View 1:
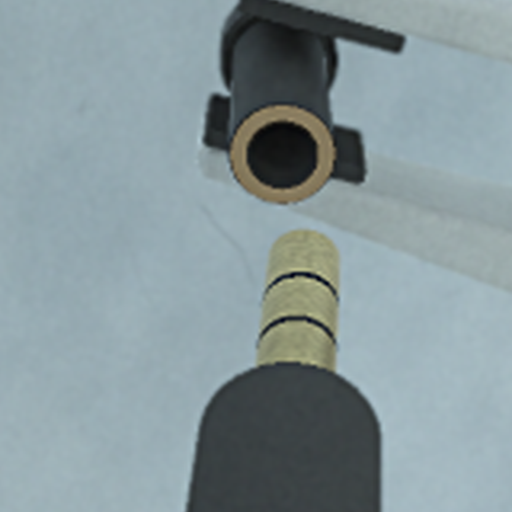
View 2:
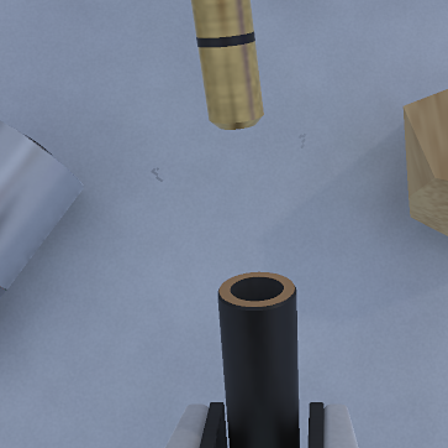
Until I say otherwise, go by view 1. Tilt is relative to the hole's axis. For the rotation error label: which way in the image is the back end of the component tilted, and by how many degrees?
Left, 3.5°
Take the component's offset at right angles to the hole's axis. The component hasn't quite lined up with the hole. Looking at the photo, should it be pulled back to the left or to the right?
It should be pulled back to the left.
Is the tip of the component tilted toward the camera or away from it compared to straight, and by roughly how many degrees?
Toward the camera, 3.9°
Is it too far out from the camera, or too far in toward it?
Too far out from the camera, 1.6 mm.
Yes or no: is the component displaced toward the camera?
No
